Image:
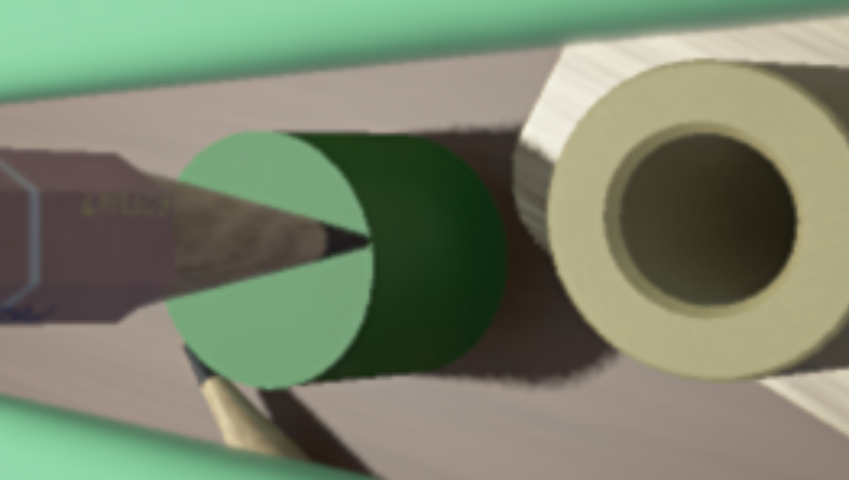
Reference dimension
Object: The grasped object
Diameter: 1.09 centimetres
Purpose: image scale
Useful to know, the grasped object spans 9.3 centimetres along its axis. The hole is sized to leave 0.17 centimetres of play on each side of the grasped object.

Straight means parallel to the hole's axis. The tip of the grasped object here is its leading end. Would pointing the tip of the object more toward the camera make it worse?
Yes
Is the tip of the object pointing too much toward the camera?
Yes
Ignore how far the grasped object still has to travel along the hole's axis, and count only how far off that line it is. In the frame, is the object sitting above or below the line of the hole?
Below
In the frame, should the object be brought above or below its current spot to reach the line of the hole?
Above
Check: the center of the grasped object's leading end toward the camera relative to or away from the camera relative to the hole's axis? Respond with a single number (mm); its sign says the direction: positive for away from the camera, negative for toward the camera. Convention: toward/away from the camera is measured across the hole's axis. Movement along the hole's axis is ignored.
0.3
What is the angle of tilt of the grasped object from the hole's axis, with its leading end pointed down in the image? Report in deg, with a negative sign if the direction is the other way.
2
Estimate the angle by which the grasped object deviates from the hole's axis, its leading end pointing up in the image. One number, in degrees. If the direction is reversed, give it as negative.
-2
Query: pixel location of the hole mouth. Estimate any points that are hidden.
[699, 220]
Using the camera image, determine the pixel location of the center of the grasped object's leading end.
[363, 241]
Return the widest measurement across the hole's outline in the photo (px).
181 px
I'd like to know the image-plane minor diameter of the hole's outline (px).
172 px
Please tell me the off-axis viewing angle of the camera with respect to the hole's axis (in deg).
27°
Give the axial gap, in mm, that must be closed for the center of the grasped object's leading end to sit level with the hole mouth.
44.7 mm
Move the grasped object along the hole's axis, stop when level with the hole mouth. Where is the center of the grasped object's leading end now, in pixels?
[696, 229]
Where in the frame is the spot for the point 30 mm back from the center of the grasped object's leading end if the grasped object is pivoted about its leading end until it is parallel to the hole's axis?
[65, 251]
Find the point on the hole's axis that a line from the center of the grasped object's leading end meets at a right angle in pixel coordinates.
[366, 229]
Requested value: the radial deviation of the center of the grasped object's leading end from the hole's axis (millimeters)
0.9 mm
